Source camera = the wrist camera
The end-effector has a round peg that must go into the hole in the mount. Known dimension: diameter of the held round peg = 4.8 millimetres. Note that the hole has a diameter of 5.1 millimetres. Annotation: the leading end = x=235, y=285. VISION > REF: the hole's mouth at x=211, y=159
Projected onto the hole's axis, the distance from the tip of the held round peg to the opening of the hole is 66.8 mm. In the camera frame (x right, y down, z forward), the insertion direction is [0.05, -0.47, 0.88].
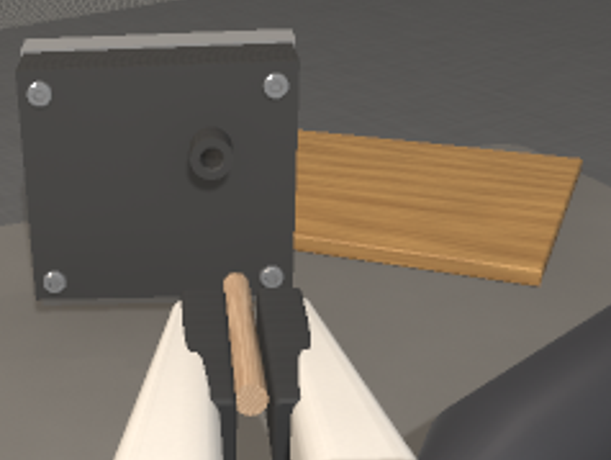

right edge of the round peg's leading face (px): x=249, y=284
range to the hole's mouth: 26.8 cm
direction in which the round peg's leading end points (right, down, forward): [0.07, -0.34, 0.94]
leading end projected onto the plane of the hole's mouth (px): x=221, y=161
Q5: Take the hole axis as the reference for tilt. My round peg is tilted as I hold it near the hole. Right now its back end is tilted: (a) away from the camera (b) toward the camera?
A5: b
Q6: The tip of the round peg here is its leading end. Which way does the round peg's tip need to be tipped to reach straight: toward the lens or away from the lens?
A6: Toward the lens, by 9°.
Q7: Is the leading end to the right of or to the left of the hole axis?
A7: right
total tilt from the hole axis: 9°
